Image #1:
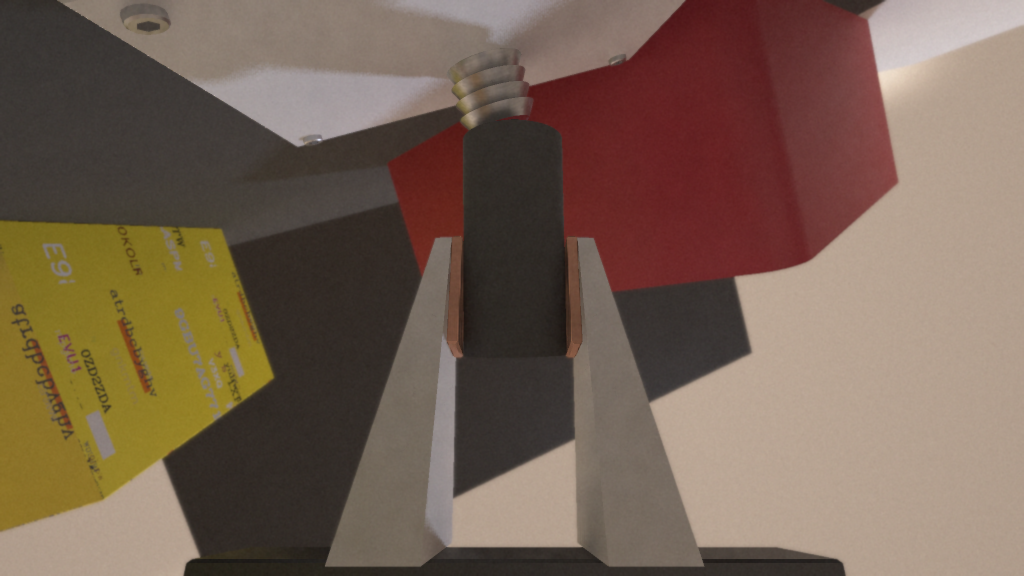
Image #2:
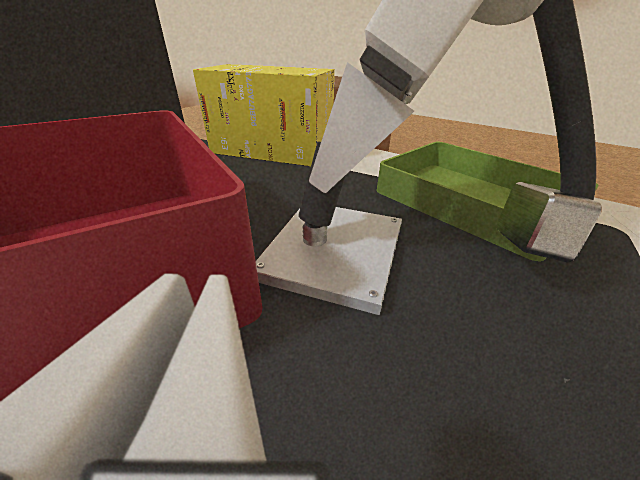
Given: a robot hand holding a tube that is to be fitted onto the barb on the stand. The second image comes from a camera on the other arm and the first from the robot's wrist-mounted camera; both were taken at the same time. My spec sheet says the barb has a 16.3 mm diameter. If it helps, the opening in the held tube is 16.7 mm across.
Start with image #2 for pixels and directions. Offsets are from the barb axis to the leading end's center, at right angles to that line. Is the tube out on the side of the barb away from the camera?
No

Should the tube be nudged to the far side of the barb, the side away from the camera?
Yes

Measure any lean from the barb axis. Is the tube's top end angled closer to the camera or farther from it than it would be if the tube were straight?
It's angled farther from the camera.

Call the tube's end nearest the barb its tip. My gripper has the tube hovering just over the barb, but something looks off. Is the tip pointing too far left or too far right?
Too far left.

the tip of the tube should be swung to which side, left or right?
right
